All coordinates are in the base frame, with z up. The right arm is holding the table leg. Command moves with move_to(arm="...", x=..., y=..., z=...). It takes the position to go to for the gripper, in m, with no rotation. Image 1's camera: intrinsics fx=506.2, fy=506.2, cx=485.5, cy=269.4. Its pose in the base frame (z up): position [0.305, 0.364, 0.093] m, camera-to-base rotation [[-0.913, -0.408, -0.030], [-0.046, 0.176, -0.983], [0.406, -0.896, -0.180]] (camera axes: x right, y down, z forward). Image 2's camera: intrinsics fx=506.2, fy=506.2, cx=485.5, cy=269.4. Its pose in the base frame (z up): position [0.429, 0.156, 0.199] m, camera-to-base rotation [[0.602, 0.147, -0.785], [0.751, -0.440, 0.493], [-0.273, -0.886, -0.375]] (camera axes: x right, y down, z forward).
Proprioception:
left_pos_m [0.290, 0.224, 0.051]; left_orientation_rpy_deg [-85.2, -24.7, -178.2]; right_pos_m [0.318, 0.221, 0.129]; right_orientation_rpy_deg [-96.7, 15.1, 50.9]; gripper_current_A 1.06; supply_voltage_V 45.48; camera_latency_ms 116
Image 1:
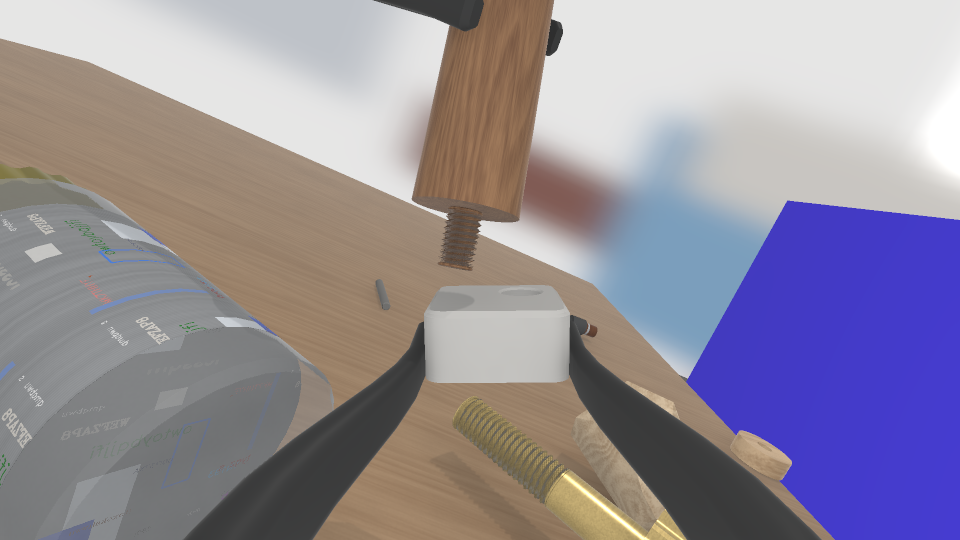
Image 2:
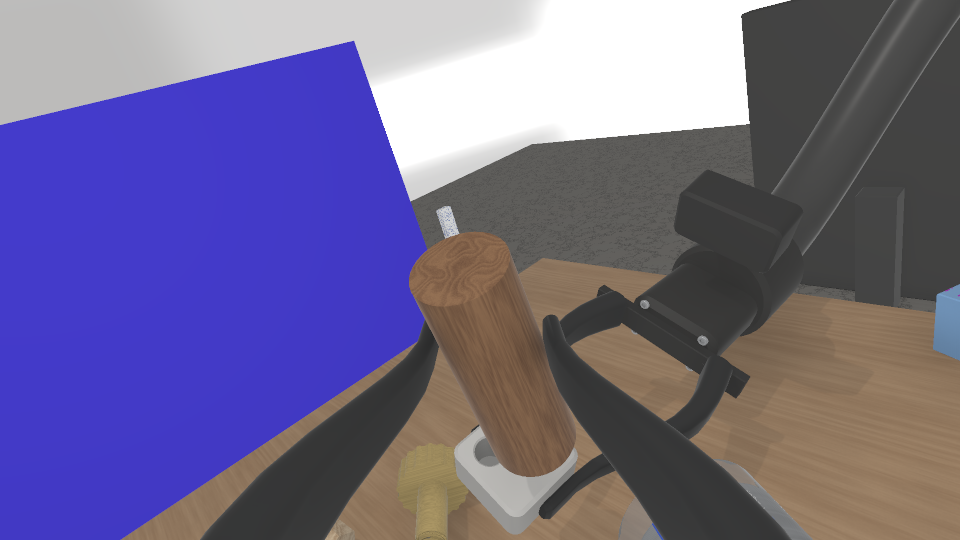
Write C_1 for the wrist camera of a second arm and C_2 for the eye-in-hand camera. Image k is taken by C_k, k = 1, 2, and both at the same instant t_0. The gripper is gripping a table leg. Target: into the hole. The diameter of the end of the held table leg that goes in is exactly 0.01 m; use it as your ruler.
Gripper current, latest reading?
1.06 A
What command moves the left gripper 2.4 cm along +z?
move_to(arm="left", x=0.290, y=0.224, z=0.075)
